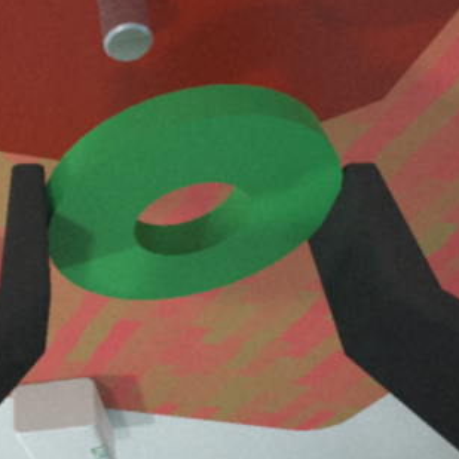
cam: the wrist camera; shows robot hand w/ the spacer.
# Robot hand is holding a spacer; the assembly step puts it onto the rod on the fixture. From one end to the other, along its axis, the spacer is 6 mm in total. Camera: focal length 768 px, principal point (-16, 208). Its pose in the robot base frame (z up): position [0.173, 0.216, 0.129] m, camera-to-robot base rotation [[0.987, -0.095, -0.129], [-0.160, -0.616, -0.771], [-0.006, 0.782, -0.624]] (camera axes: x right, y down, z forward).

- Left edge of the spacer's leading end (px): (44, 227)
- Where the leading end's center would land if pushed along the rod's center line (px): (156, 67)
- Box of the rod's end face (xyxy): [107, 28, 149, 60]
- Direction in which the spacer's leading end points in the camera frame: [-0.11, -0.78, 0.62]

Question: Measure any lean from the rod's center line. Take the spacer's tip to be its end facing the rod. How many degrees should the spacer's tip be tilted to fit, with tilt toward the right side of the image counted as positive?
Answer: 7°

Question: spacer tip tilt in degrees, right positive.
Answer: -7

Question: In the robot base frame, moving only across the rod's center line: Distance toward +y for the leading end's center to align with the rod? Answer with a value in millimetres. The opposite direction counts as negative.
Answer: 5.7
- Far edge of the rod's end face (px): (131, 60)

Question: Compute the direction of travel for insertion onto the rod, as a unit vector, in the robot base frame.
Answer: [0.00, 0.00, -1.00]
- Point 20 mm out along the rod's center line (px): (143, 132)

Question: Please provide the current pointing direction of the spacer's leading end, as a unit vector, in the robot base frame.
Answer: [-0.12, 0.02, -0.99]
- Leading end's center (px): (180, 189)

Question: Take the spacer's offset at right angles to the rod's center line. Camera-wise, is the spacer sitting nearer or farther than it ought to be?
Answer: farther

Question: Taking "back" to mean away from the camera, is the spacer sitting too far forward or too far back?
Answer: too far back
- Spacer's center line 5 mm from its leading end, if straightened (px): (186, 216)
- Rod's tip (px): (128, 44)
